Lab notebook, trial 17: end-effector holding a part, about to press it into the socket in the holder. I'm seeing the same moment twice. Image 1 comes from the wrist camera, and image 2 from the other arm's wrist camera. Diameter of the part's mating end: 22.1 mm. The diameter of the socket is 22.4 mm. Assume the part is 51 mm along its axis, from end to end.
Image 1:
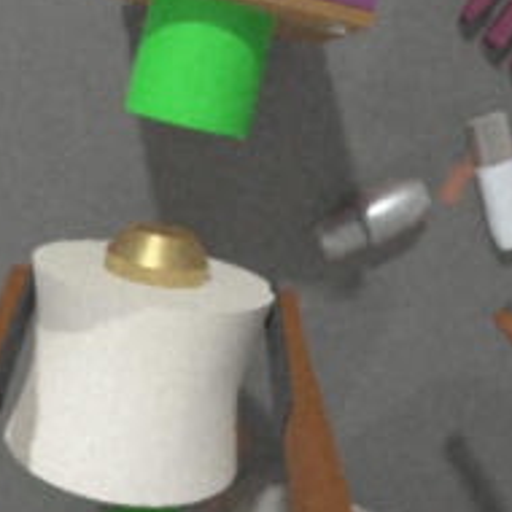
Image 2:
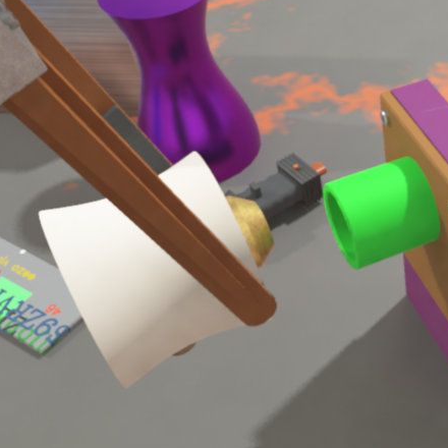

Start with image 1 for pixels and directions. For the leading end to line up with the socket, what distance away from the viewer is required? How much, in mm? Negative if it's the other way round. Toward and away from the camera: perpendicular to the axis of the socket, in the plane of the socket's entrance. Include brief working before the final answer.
Image 1: leading end at [162, 229], socket at [185, 123]
Image 2: leading end at [263, 223], socket at [339, 227]
Let g be the gap along the axis, d the offset away from image 1's camera, and s the offset to the right in image 1
s ≈ 0.8 mm
In image 1 it looks 22.8 mm out along the axis: 1.0 g - 0.04 d = 22.8
In image 2 it looks -8.4 mm across the axis (down is positive): 0.72 d + 0.69 s = -8.4
Solving: g = 22.3 mm, d = -12.4 mm
Final answer: 12.4
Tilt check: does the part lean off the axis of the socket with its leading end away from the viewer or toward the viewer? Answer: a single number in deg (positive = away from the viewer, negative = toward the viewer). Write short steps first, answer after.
Leading end at [162, 229]
50 mm back along its center line: [122, 442]
If it were straight, that would be at [104, 442]
The difference has a component of 3.0 px away from the viewer
At about 1.77 px/mm, that's 3.0 / 1.77 = 1.7 mm
Its back end leans asin(1.7 / 50) = 2° that way, so its leading end points toward the viewer
Final answer: -2
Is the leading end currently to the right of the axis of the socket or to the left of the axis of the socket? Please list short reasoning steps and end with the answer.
Leading end at [162, 229], socket at [185, 123]
Gap along the axis ≈ 22.3 mm
Pushed straight in, it lands at [188, 126]
Its miss has a component of 3.9 px to the right
Scale that way ≈ 4.65 px/mm
Offset = 3.9 / 4.65 = 0.8 mm
Final answer: right
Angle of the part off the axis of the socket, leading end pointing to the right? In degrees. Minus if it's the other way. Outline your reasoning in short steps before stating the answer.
Leading end at [162, 229]
50 mm back along its center line: [122, 442]
If it were straight, that would be at [104, 442]
The difference has a component of 17.4 px to the right
At about 4.54 px/mm, that's 17.4 / 4.54 = 3.8 mm
Its back end leans asin(3.8 / 50) = 4° that way, so its leading end points to the left
Final answer: -4
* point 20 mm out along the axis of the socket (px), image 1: [163, 210]
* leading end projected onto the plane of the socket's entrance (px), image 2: [335, 198]
